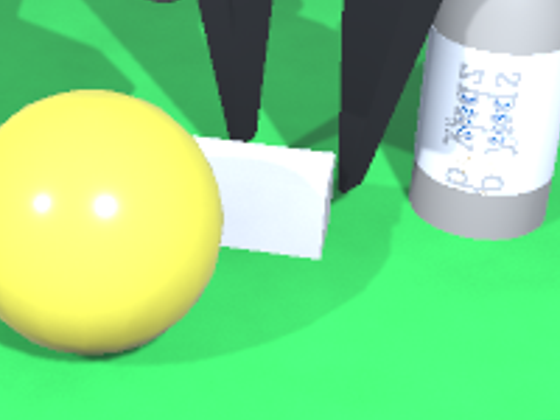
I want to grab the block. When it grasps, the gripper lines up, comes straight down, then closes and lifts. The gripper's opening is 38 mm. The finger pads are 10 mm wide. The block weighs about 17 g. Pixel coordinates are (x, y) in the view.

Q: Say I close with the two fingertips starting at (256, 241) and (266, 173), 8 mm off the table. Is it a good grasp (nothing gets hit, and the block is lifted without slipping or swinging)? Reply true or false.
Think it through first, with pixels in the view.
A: Way in: clear.
The fingers overlap it by 15 mm from their tips.
Width at the pads: 21 mm
Once gripped, the pads press on it head-on.
Weight: about 17 g
Center of mass: (255, 196), 2 mm horizontally from the middle of where it's gripped
The pads can hold that.
Answer: true
